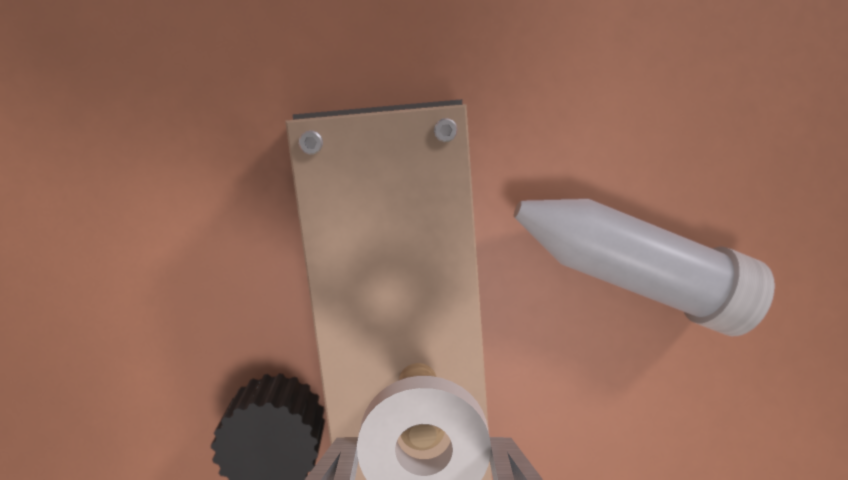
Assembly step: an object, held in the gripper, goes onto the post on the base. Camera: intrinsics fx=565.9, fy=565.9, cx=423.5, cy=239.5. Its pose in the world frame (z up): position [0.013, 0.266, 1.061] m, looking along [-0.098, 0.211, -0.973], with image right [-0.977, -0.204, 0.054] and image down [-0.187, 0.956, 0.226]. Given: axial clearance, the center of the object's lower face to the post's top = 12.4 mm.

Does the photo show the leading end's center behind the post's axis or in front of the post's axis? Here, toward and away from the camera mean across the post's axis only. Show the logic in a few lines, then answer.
Leading end at (423, 434), post at (422, 435)
Gap along the axis ≈ 12.4 mm
Pushed straight on, it lands at (420, 401)
Its miss has a component of 33.6 px toward the viewer
Scale that way ≈ 4.18 px/mm
Offset = 33.6 / 4.18 = 8.0 mm
=> In front
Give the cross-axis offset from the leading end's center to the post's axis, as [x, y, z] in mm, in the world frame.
[-2.1, 7.8, 0.0]
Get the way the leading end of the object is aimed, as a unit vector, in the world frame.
[-0.06, 0.01, -1.00]
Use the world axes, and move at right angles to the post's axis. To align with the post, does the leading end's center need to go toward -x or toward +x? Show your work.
Move to the right ≈ -0.2 mm, along [-0.96, -0.29, 0.00]
Move away from the viewer ≈ 8.0 mm, along [-0.29, 0.96, 0.00]
x: -0.2 × -0.96 + 8.0 × -0.29 = -2.1 mm
=> -x
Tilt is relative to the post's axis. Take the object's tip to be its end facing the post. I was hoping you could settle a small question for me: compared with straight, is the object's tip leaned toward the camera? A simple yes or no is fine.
No
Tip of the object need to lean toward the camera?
Yes
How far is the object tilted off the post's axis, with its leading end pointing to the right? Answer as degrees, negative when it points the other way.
3
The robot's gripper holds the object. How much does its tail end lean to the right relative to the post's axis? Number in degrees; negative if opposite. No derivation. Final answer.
-3
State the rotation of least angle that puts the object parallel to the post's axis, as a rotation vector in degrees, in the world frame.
[-1, -3, 0]
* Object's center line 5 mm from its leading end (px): (423, 449)
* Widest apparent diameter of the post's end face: 27 px
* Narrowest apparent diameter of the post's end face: 24 px
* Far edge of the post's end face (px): (424, 447)
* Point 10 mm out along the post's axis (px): (425, 463)
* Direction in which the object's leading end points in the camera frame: [0.00, -0.20, 0.98]
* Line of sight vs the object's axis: 31 degrees
